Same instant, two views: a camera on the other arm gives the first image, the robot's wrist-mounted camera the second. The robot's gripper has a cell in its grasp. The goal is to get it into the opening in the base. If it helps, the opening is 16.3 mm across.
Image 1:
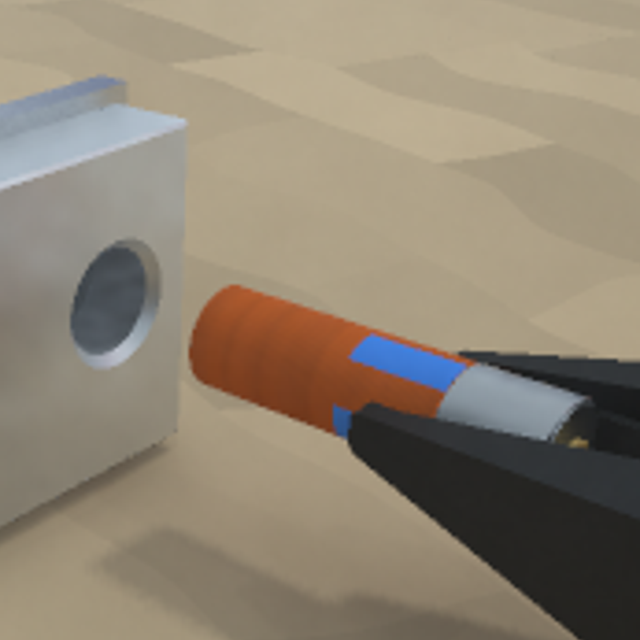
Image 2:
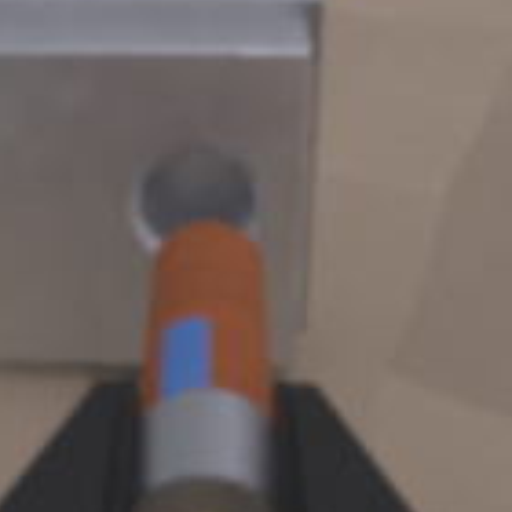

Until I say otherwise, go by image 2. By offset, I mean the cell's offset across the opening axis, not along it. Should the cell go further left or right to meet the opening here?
left
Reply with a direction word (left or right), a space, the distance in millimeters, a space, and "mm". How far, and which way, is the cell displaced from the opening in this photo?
right 2 mm
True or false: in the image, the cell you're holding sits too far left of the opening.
False
